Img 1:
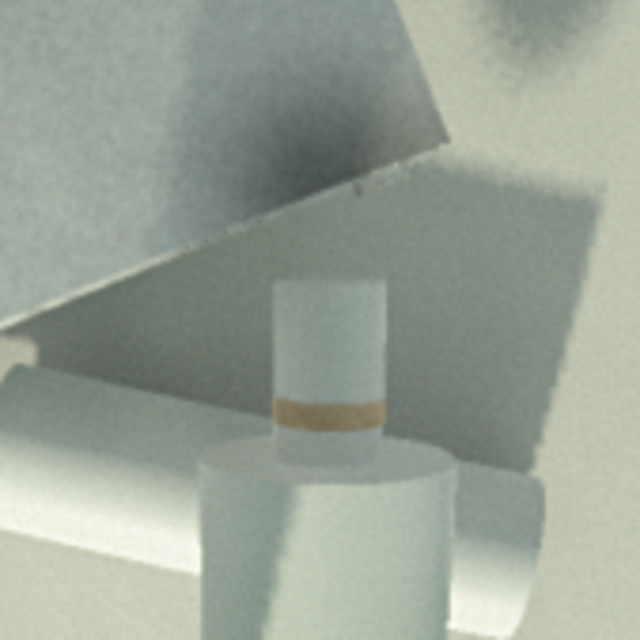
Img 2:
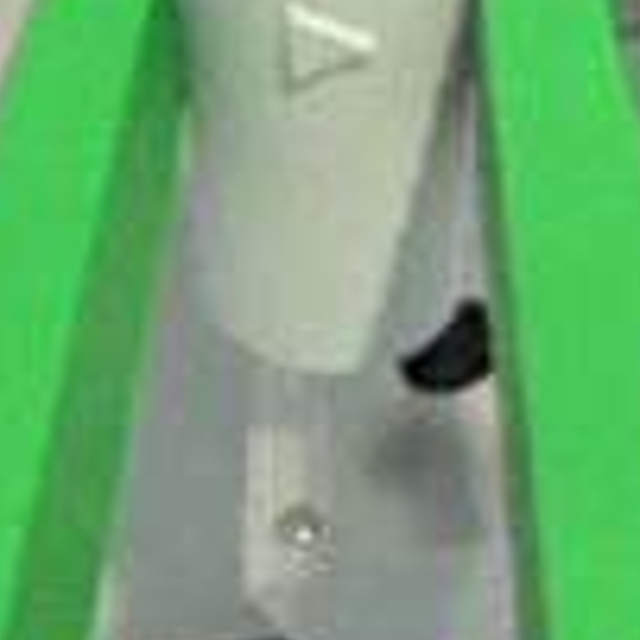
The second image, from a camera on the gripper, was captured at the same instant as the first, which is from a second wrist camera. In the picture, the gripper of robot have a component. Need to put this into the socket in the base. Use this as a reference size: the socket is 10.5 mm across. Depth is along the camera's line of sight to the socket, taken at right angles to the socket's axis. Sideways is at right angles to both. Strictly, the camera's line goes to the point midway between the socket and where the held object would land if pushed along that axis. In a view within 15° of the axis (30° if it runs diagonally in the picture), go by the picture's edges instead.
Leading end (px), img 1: [330, 279]
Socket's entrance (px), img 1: [213, 238]
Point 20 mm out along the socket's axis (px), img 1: [293, 439]
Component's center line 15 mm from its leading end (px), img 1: [328, 449]
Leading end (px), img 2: [337, 370]
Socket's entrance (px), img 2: [452, 347]
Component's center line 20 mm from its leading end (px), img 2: [333, 235]
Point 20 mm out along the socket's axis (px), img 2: [371, 224]
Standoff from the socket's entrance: 7.1 mm
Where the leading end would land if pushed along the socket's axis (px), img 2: [367, 410]
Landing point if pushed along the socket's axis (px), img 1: [301, 203]

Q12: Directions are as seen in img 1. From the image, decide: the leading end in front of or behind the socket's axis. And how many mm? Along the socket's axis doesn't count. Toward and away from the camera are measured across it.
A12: 5.8 mm in front

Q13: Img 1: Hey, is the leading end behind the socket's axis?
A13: No

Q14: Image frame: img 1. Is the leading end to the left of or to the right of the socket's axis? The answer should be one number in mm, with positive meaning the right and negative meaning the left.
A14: +8.4

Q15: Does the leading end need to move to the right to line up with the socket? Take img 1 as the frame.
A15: No

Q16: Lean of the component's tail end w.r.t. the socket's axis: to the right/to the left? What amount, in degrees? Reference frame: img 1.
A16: 22° left

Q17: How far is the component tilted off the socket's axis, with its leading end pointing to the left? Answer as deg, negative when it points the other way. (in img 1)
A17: -22

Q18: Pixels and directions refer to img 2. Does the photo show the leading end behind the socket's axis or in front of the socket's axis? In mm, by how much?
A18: 0.6 mm in front

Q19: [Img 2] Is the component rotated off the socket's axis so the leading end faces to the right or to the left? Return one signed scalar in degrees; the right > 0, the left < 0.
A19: -19

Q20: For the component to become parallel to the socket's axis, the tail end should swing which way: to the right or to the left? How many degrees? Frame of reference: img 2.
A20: 19° left
